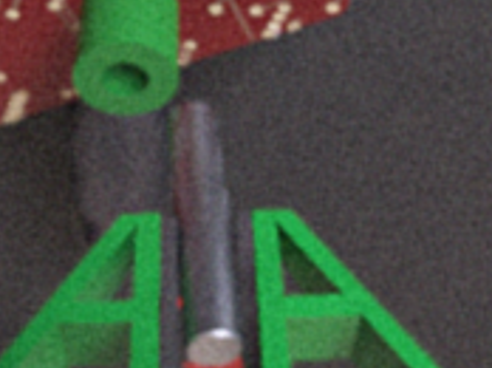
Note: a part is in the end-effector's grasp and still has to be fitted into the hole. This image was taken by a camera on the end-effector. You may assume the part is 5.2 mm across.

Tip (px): (191, 118)
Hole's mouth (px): (125, 79)
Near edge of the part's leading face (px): (192, 100)
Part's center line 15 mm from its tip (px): (202, 223)
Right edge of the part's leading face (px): (215, 118)
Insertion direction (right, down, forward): [0.00, -0.79, 0.61]
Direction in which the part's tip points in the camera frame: [-0.06, -0.71, 0.70]
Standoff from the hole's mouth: 7.4 mm
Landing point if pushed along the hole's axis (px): (191, 69)
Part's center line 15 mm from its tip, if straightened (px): (192, 234)
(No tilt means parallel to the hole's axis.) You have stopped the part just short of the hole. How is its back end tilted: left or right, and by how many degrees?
Right, 3°
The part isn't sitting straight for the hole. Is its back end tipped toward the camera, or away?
Toward
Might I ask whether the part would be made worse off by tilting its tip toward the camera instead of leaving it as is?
No
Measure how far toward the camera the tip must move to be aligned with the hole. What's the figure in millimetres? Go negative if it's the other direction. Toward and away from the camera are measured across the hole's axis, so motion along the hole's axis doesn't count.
-1.9
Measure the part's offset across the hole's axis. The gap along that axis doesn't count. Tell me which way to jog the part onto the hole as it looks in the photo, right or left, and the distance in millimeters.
Left, 7.5 millimeters
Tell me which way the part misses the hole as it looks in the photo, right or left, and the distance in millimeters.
Right, 7.5 millimeters
